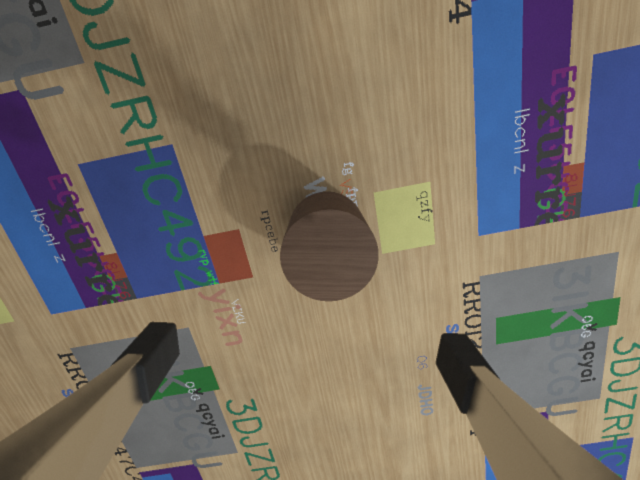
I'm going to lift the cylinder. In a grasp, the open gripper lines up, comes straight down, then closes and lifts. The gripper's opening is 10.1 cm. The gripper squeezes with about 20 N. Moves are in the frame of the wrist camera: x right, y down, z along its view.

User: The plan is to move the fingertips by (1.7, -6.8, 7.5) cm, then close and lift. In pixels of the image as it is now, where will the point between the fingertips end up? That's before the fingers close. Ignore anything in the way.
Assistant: (340, 196)

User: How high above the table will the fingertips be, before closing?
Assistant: 4.3 cm

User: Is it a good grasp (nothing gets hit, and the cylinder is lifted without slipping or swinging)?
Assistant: No
